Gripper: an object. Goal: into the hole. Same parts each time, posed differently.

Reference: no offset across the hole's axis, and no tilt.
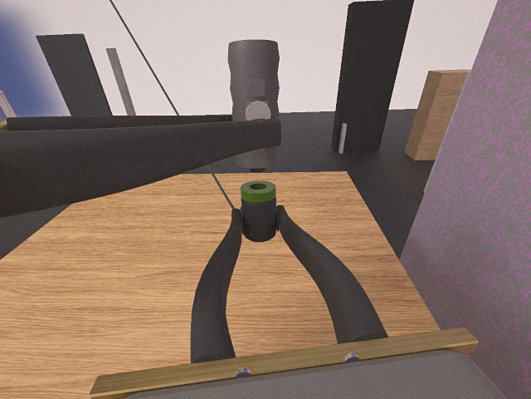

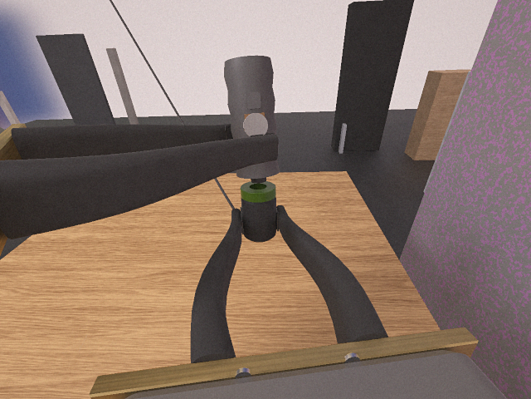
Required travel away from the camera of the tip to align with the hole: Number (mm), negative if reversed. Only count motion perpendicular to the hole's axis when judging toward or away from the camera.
1.8
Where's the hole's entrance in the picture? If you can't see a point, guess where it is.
[258, 186]
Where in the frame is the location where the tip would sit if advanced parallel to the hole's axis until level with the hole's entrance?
[259, 187]
